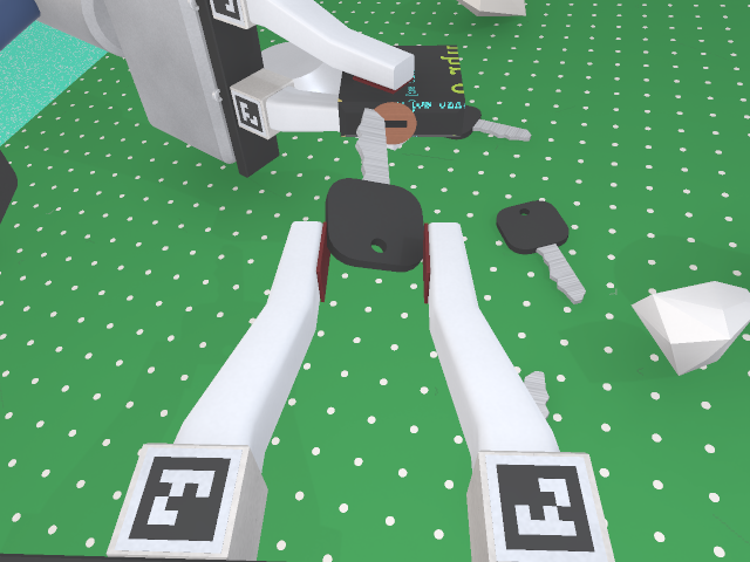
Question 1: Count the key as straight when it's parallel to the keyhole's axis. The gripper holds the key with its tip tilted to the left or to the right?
The tip is tilted to the left.

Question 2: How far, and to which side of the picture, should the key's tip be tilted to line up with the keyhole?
5° to the right

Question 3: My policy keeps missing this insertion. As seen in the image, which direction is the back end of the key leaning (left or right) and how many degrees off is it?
Right, 5 degrees

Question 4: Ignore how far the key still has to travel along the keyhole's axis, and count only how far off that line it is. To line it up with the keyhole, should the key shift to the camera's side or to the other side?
the other side

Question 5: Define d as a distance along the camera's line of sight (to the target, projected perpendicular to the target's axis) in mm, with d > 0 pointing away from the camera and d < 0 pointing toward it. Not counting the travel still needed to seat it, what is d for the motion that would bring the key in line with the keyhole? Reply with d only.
7.1

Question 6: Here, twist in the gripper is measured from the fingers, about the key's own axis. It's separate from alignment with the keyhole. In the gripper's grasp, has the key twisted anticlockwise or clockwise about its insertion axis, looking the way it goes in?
Clockwise

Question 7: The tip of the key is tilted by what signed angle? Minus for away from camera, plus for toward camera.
+11°

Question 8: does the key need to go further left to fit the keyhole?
no

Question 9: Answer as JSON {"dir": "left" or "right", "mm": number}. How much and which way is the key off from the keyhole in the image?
{"dir": "left", "mm": 7.0}

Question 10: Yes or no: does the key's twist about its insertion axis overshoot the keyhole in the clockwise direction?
Yes

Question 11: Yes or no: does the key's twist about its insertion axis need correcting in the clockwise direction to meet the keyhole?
No
